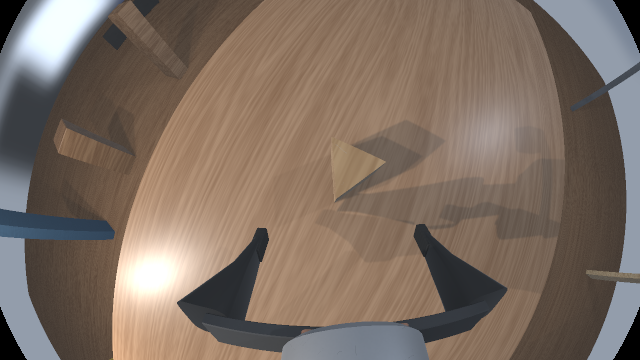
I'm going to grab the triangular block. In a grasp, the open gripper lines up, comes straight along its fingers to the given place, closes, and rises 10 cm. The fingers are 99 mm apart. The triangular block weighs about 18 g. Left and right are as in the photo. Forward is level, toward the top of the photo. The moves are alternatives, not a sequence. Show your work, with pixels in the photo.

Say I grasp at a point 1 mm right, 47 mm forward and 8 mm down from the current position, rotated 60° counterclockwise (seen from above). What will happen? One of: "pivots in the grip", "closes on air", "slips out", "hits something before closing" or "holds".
Open fingertips: [307, 227] and [371, 112]
Their height above the table: 28 mm
Way in: clear.
The fingers overlap it by 18 mm from their tips.
Width at the pads: 37 mm
Once gripped, the pads press on it head-on.
Weight: about 18 g
Center of mass: [348, 171]
The pads can hold that.
Answer: holds

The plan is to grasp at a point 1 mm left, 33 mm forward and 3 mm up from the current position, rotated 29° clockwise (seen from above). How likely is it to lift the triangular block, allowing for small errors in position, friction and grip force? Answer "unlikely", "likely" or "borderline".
Open fingertips: [277, 149] and [406, 218]
Their height above the table: 39 mm
Way in: clear.
The fingers overlap it by 5 mm from their tips.
They meet a corner or a slope.
That's too steep for friction to hold.
Answer: unlikely

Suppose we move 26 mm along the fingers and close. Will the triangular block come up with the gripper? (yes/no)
Open fingertips: [275, 212] and [403, 210]
Their height above the table: 15 mm
Way in: clear.
Between the pads: nothing. They close 7 mm to the side of it.
Answer: no

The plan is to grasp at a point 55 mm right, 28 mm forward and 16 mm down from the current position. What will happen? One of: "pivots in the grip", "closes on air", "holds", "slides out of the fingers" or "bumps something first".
Open fingertips: [348, 194] and [462, 190]
Their height above the table: 20 mm
Way in: a finger hits the triangular block at [340, 195].
Answer: bumps something first

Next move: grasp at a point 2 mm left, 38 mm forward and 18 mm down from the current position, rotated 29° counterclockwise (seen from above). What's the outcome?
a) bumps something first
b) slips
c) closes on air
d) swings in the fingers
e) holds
Open fingertips: [280, 214] and [390, 150]
Their height above the table: 19 mm
Way in: clear.
The fingers overlap it by 25 mm from their tips.
Width at the pads: 41 mm
Once gripped, the pads press on it head-on.
Weight: about 18 g
Center of mass: [348, 171]
The pads can hold that.
Answer: e
